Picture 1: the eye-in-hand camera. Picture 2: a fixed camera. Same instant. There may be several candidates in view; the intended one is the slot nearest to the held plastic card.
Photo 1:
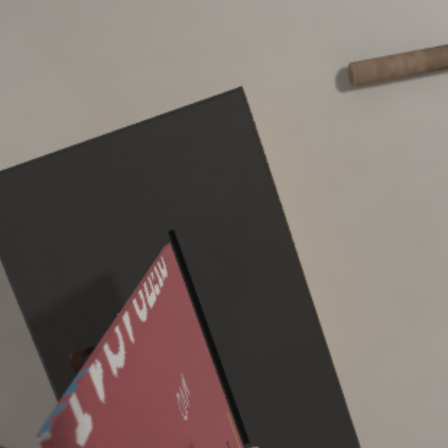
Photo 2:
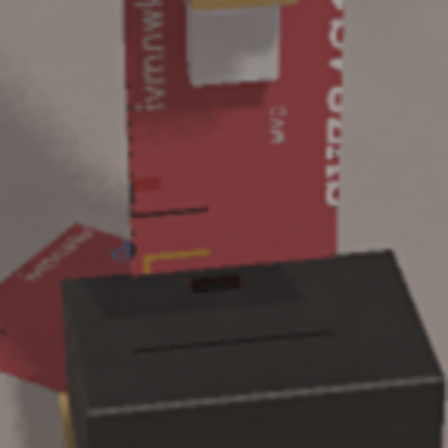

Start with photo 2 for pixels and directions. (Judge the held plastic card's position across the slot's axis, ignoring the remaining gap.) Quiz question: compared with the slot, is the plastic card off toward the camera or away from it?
Toward it
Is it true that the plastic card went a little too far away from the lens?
No
